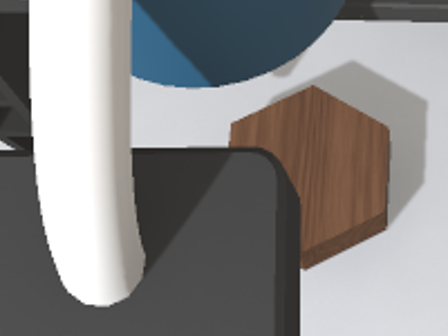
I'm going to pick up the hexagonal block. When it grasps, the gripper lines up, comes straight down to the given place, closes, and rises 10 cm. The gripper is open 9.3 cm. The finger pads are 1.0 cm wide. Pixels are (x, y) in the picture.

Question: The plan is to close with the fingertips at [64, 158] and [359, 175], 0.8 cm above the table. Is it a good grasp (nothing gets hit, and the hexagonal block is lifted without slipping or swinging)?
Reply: No
